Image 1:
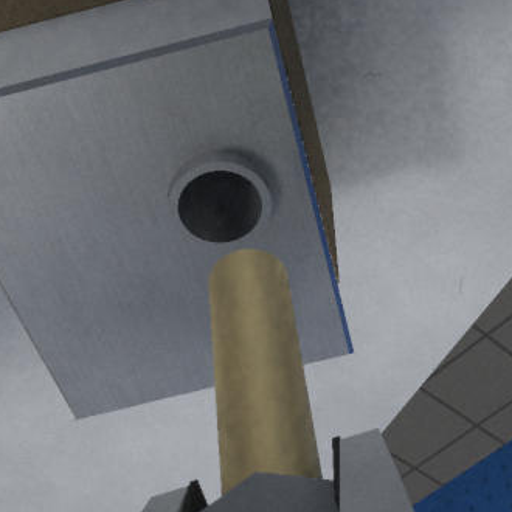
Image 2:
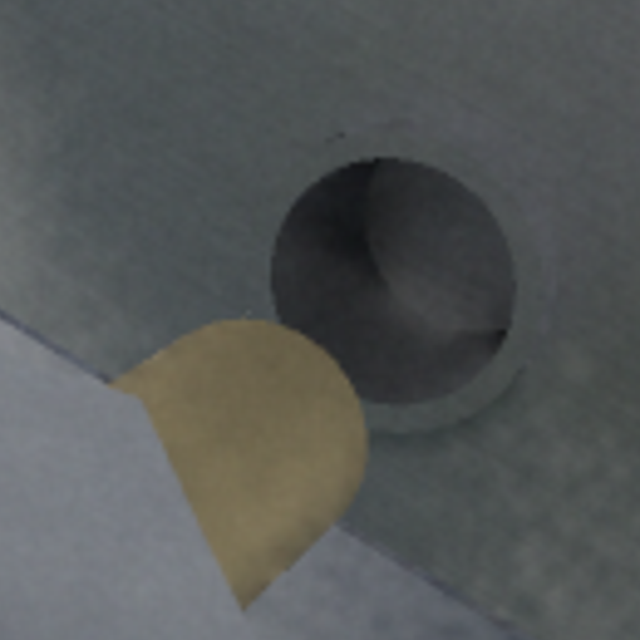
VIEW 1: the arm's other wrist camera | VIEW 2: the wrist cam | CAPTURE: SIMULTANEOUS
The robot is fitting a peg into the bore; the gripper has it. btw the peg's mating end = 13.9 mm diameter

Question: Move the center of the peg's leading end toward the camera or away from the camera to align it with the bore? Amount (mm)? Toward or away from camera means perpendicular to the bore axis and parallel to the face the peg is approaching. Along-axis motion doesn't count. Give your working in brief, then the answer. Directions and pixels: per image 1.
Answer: Image 1: tip at (248, 281), bore at (220, 207)
Image 2: tip at (250, 436), bore at (391, 282)
Let g be the gap along the axis, d the offset away from image 1's camera, and s the offset to the right in image 1
s ≈ 3.8 mm
In image 1 it looks 13.1 mm out along the axis: 0.53 g + 0.85 d - 0.02 s = 13.1
In image 2 it looks 2.4 mm across the axis (down is positive): -0.97 d + 0.23 s = 2.4
Solving: g = 27.4 mm, d = -1.6 mm
=> away, 1.6 mm
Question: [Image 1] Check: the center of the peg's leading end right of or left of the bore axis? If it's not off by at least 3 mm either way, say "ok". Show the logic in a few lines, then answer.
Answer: Tip at (248, 281), bore at (220, 207)
Gap along the axis ≈ 27.2 mm
Pushed straight in, it lands at (238, 199)
Its miss has a component of 19.3 px right
Scale that way ≈ 5.07 px/mm
Offset = 19.3 / 5.07 = 3.8 mm
=> right
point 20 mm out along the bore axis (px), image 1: (225, 266)
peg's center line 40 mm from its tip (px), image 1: (268, 451)
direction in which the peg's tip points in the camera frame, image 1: [-0.13, -0.65, 0.75]
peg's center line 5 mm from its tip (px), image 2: (223, 457)
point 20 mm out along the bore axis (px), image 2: (305, 345)
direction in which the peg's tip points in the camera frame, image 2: [0.38, -0.16, 0.91]
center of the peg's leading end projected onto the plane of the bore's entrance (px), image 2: (373, 339)
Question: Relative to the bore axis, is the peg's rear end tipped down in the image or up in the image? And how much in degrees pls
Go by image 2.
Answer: 0 degrees
